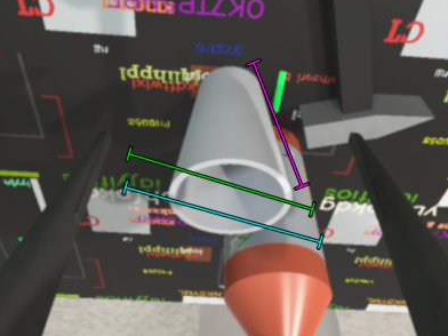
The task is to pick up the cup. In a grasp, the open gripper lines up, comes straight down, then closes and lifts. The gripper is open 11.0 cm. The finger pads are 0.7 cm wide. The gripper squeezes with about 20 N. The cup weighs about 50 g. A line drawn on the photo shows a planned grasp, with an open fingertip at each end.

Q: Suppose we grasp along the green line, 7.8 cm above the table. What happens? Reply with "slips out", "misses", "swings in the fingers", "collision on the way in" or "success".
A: success
